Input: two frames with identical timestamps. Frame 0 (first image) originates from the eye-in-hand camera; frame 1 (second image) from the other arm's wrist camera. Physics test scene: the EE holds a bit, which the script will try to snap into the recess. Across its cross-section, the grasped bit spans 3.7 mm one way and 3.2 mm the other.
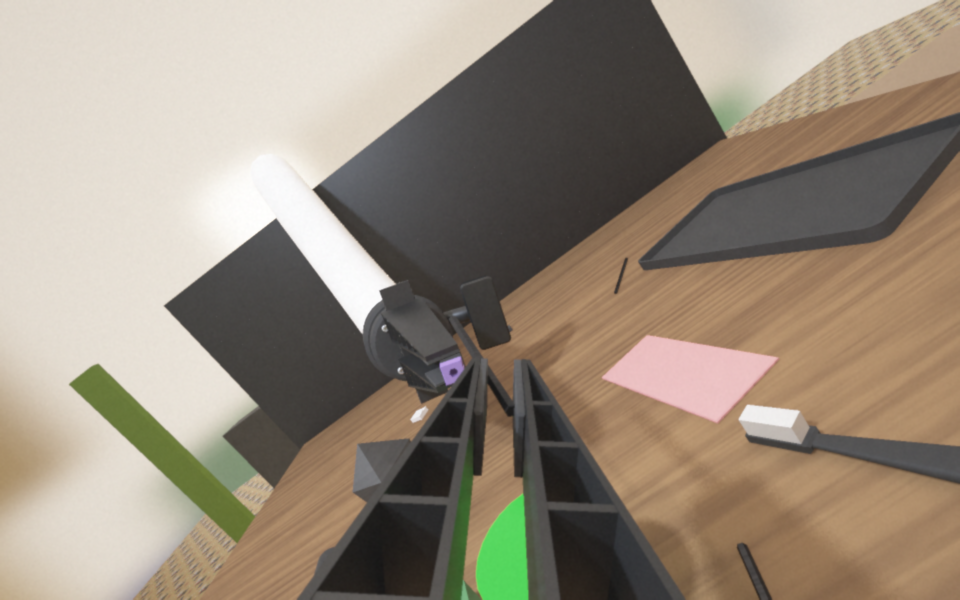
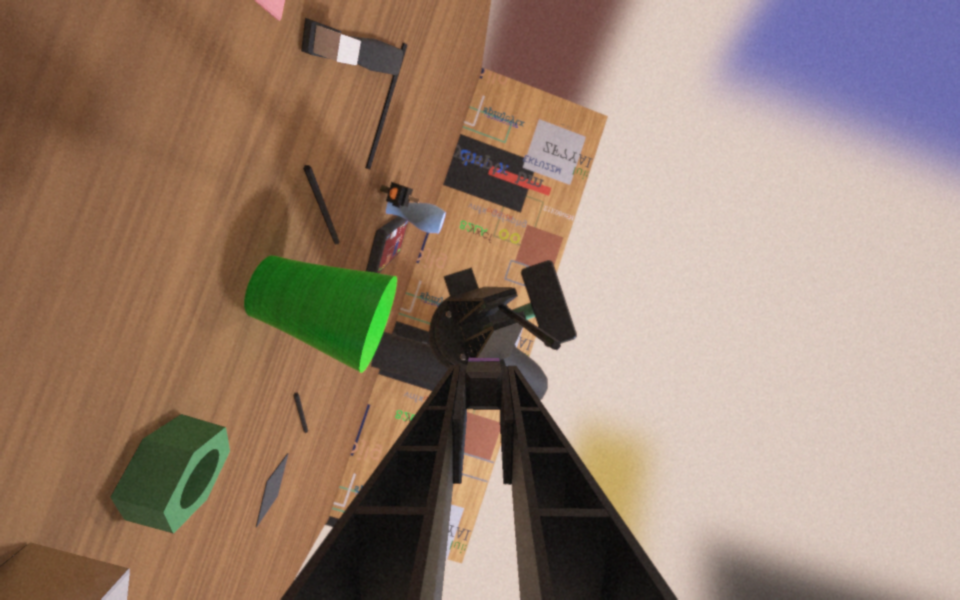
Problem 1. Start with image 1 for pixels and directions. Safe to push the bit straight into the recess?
No. Swing the bit's rear end 10° to the left and 8° toward the top of the picture, pivoting on its leading end. Turn it 18° anticlockwise, as seen from its rear end. Shift the bit 26.2 mm toward the bottom of the picture. Then push it straight in.
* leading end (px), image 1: (452, 319)
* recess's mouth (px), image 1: (453, 372)
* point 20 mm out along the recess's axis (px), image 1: (454, 385)
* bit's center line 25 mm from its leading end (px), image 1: (464, 337)
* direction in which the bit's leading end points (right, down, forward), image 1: [-0.25, -0.24, 0.94]
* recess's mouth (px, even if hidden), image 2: (483, 373)
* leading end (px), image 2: (556, 345)
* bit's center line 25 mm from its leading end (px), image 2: (534, 329)
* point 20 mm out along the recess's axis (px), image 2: (483, 362)
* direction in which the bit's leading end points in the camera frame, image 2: [0.19, 0.15, -0.97]
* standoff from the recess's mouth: 8.0 mm
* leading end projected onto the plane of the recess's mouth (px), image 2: (560, 349)
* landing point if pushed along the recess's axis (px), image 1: (452, 316)
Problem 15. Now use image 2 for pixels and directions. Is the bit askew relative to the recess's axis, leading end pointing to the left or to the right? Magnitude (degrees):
11° right
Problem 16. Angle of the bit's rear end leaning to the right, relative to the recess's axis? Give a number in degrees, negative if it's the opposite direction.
-11
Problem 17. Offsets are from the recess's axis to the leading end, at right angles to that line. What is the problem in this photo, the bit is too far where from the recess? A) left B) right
B
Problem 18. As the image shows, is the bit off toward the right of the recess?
Yes
